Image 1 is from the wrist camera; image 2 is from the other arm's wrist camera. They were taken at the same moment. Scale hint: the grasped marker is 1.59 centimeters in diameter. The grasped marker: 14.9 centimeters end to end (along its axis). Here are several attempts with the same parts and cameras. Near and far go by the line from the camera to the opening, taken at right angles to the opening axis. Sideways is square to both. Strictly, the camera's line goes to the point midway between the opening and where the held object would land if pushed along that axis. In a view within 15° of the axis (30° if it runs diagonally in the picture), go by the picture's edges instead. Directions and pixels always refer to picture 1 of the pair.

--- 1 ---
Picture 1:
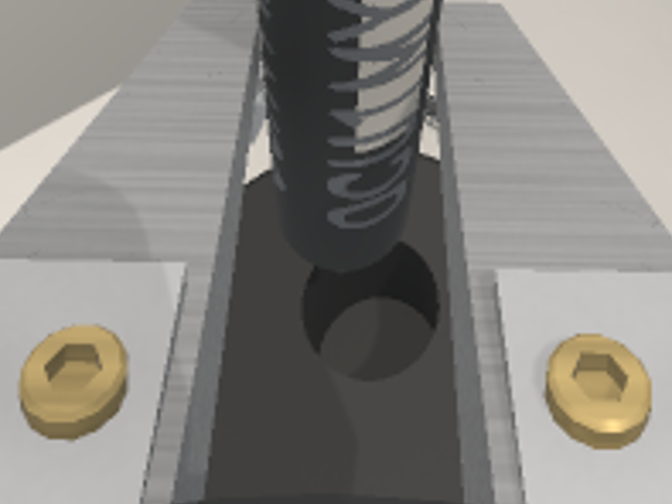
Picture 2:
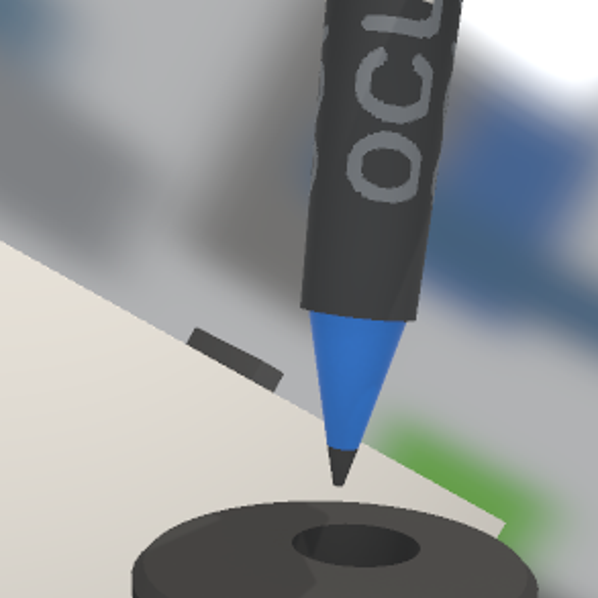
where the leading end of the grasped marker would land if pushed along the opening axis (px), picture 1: [345, 291]

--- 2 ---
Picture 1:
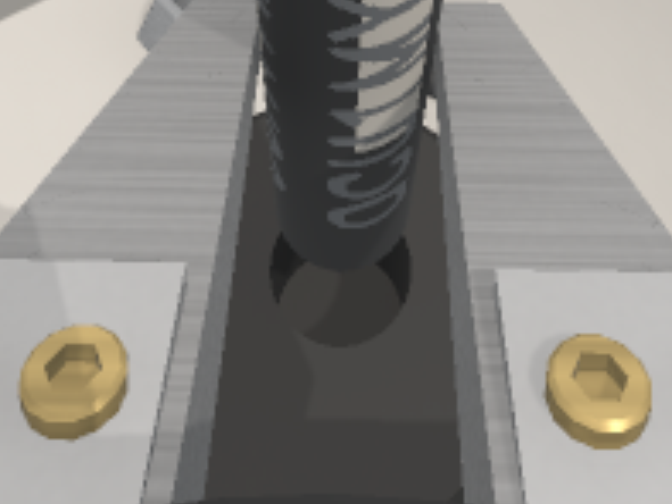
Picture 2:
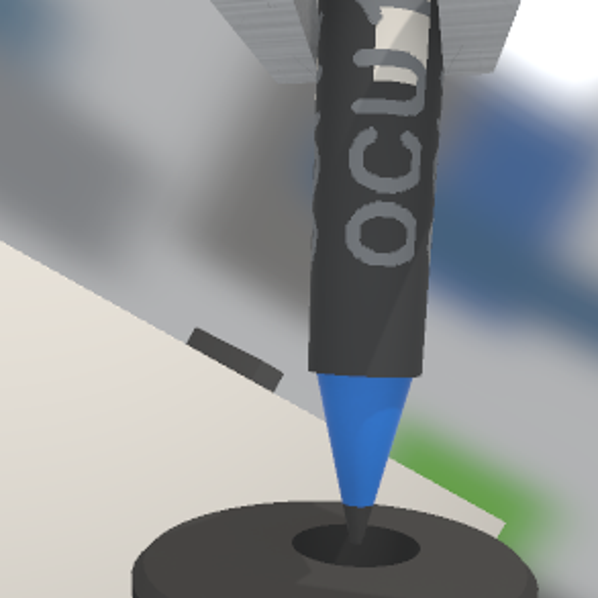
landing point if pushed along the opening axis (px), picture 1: [340, 267]

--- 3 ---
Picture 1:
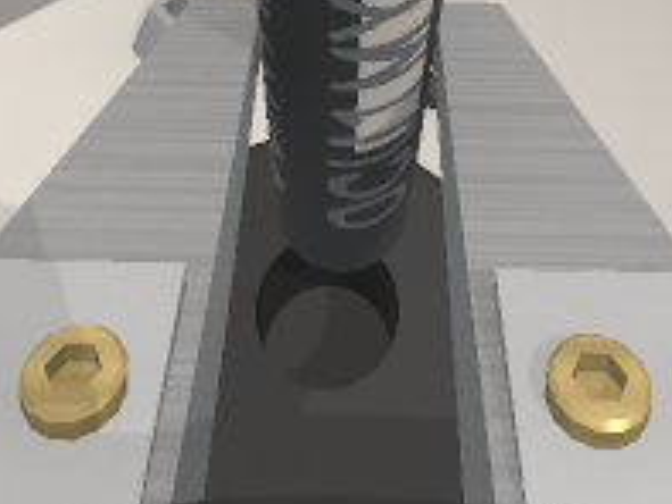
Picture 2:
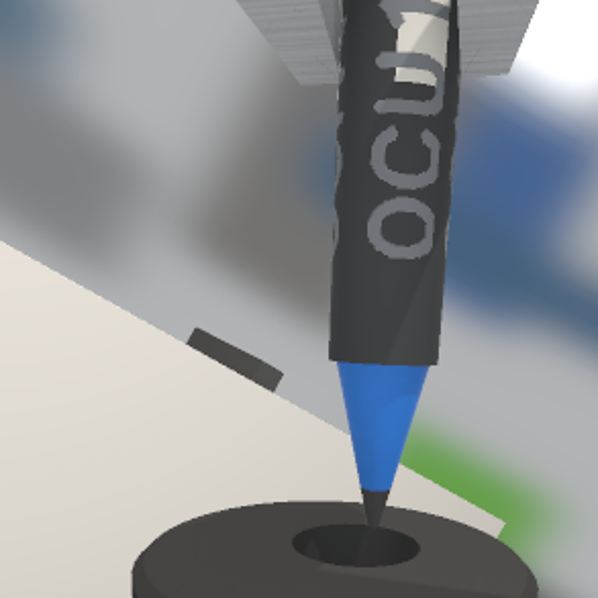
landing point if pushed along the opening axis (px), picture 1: [340, 270]

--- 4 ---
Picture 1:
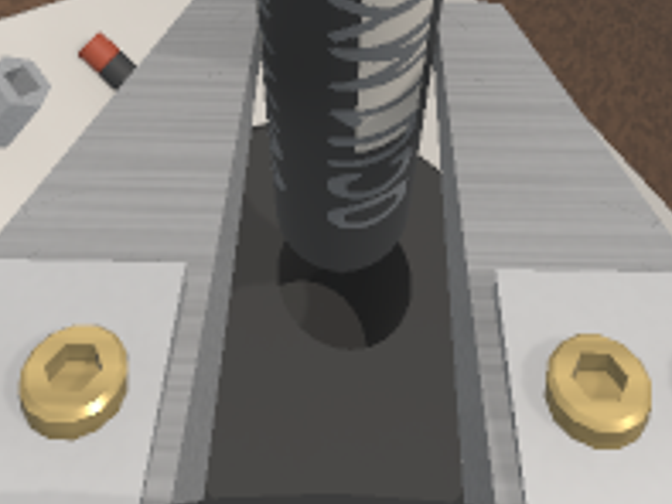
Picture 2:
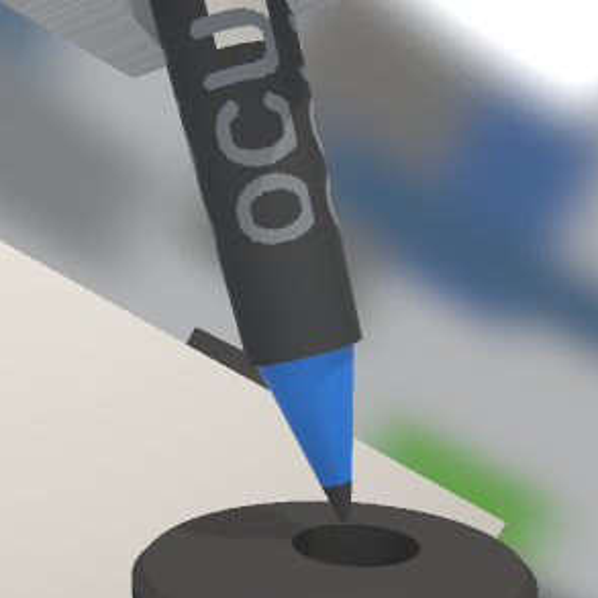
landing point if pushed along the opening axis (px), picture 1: [334, 279]

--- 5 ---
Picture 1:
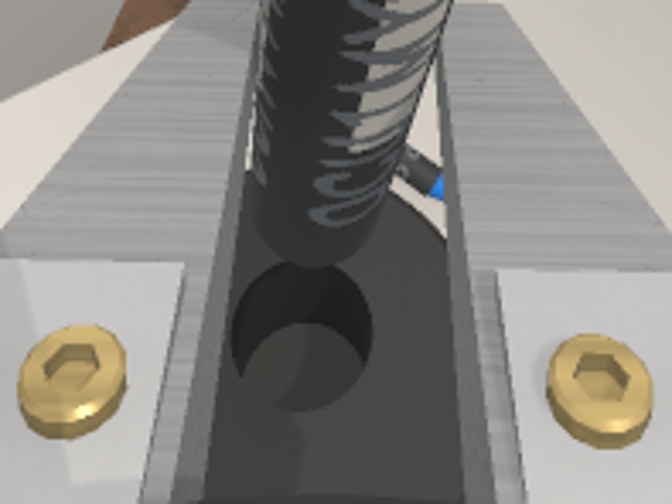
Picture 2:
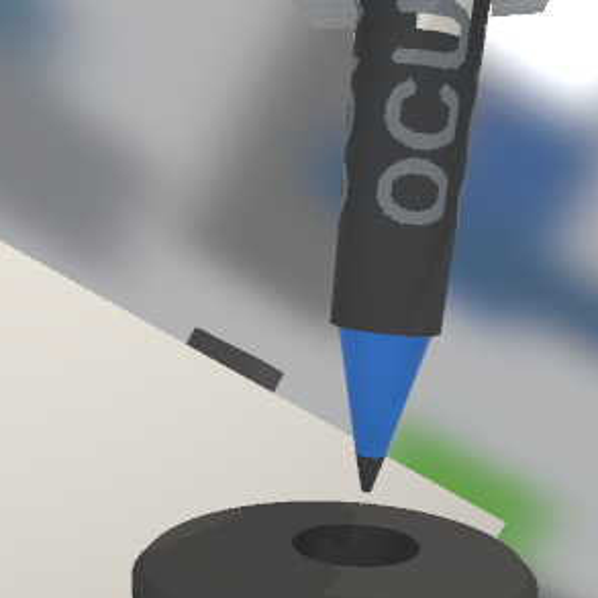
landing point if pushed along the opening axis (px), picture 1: [303, 281]
